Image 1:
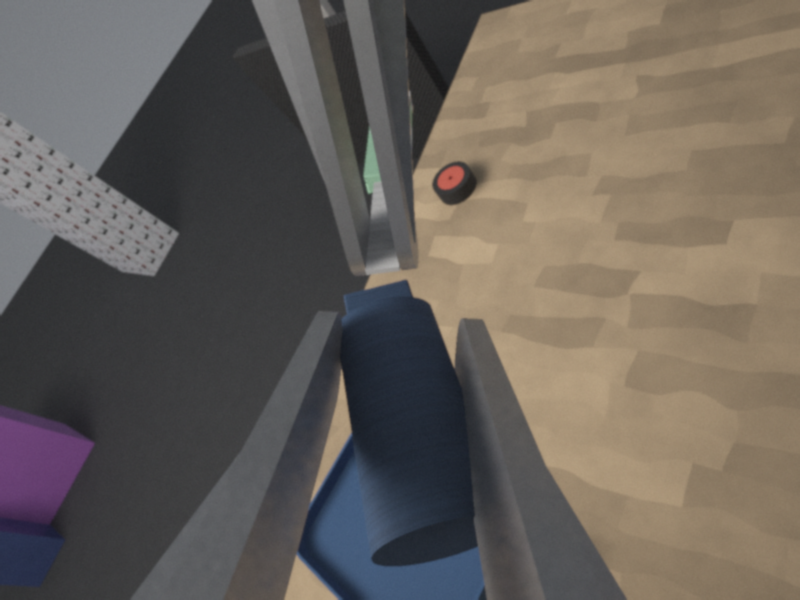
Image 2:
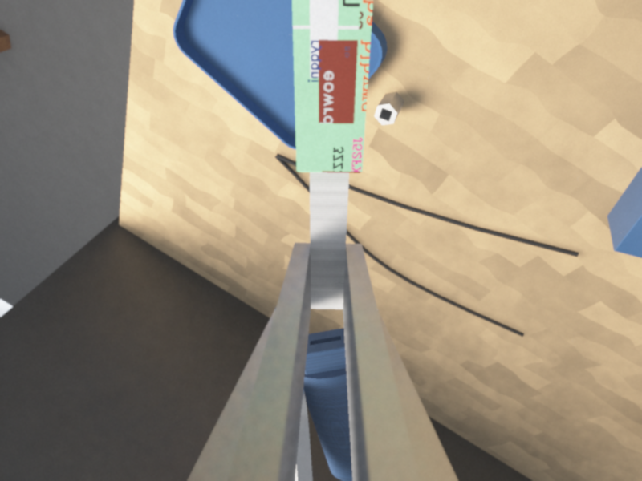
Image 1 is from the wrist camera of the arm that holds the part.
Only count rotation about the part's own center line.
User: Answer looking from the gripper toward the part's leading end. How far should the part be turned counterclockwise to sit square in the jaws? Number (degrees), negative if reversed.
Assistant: -11
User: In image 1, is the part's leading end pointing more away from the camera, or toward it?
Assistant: Away
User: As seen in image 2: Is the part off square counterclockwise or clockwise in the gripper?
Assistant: Clockwise
